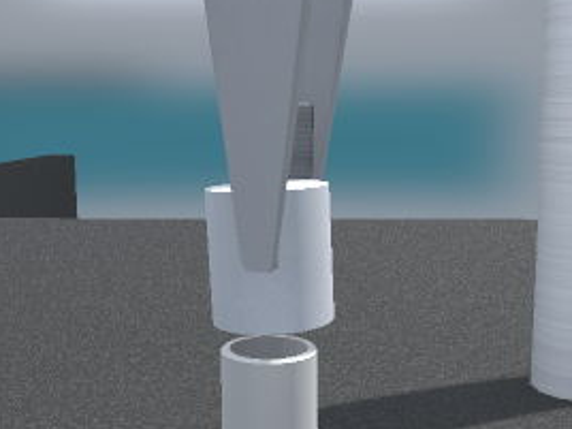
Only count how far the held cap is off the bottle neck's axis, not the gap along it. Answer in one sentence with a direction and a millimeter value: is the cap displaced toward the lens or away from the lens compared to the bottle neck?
It is displaced 5 mm away from the lens.

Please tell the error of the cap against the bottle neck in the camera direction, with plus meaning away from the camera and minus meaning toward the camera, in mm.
+5 mm

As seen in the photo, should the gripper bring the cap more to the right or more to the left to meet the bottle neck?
It should bring it more to the left.

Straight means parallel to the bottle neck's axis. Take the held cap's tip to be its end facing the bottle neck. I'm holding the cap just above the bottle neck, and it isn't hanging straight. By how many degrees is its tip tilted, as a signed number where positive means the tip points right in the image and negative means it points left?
3°

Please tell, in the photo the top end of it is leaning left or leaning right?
left

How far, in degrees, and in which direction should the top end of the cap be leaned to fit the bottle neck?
3° to the right
